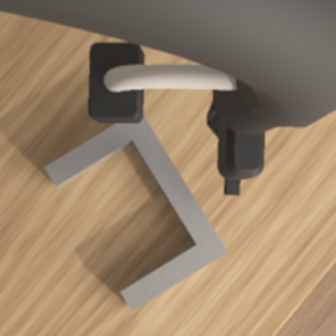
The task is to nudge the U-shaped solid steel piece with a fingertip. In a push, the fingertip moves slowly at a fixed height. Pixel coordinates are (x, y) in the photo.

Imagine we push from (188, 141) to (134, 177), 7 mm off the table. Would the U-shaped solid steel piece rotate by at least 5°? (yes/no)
yes
